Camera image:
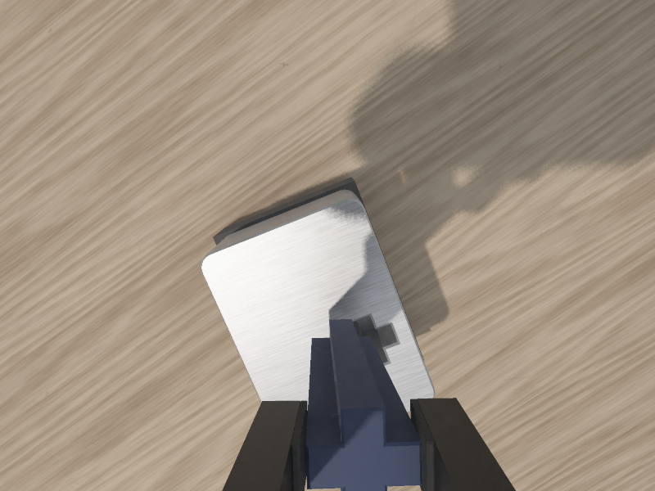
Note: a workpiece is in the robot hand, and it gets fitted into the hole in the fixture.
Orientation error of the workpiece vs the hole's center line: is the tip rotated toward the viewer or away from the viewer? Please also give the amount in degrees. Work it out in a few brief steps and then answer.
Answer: If it were straight, the workpiece would be seen about 22° from end-on
It's seen about 13° from end-on
Its rear end leans 22 - 13 = 9° toward the viewer, so its tip points away from the viewer
So: Away, 9°
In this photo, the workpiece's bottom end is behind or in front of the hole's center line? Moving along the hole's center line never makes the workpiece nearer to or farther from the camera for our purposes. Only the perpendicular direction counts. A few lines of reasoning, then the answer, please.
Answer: Tip at (341, 348), hole at (369, 342)
Gap along the axis ≈ 23.7 mm
Pushed straight in, it lands at (339, 327)
Its miss has a component of 20.0 px toward the viewer
Scale that way ≈ 2.12 px/mm
Offset = 20.0 / 2.12 = 9.4 mm
So: In front
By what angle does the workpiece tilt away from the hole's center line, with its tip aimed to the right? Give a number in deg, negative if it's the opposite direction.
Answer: -2
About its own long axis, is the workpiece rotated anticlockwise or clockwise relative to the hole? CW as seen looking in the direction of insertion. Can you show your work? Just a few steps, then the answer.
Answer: Across its tip, its midline runs from (313, 348) to (368, 347)
Matched to the hole, that would run from (315, 358) to (366, 337)
So it's rolled about 20° clockwise
So: Clockwise
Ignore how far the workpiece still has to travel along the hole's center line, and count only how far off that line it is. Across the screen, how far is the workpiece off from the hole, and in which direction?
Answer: 12.3 mm to the left
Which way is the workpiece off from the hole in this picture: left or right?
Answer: left
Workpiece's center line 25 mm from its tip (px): (344, 364)
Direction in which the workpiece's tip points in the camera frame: [-0.02, -0.03, 1.00]
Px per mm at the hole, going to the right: 2.2
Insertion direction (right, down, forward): [-0.01, -0.18, 0.98]
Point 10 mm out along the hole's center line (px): (371, 351)
